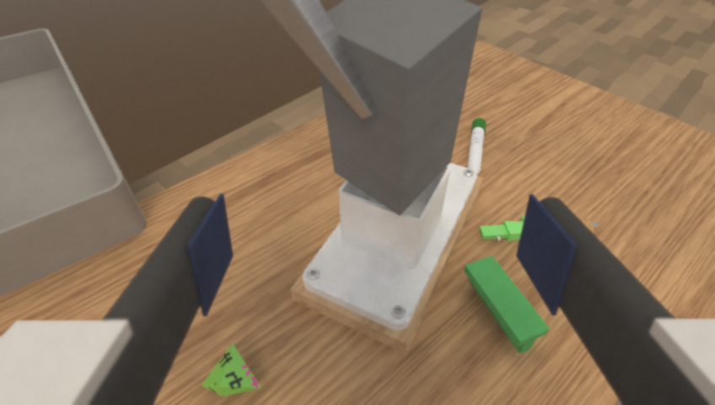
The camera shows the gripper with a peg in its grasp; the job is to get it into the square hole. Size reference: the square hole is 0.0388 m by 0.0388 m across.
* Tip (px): [392, 167]
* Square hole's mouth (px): [396, 178]
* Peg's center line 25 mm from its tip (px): [393, 128]
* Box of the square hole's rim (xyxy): [341, 145, 448, 218]
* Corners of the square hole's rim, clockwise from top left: [377, 145], [448, 167], [419, 218], [341, 190]
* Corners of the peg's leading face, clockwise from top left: [334, 172], [386, 125], [450, 162], [399, 216]
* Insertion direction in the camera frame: [0.01, 0.70, 0.71]
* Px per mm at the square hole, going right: 2.1
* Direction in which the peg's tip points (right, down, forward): [0.05, 0.57, 0.82]
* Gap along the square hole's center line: 0.009 m
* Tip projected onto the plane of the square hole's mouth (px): [391, 181]
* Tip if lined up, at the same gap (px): [397, 164]
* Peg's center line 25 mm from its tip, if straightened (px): [395, 121]
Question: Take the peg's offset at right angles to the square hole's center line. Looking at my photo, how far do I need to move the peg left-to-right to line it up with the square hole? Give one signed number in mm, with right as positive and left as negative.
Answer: +2 mm
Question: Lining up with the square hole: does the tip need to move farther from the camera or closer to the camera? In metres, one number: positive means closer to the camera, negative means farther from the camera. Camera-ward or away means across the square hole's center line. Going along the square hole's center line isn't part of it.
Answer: -0.002
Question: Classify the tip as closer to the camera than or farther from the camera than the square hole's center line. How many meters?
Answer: 0.002 m closer
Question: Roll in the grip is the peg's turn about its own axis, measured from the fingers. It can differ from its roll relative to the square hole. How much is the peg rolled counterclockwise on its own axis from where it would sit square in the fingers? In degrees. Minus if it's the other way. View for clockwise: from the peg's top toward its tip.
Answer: -13.8
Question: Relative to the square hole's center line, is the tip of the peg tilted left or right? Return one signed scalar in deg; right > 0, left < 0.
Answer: +1.3
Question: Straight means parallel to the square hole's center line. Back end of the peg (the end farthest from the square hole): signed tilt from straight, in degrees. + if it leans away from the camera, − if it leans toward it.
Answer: -10.0°
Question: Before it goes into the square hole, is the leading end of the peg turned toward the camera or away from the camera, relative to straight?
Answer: away
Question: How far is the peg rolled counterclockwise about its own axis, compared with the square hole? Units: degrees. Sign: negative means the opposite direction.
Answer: -14.0
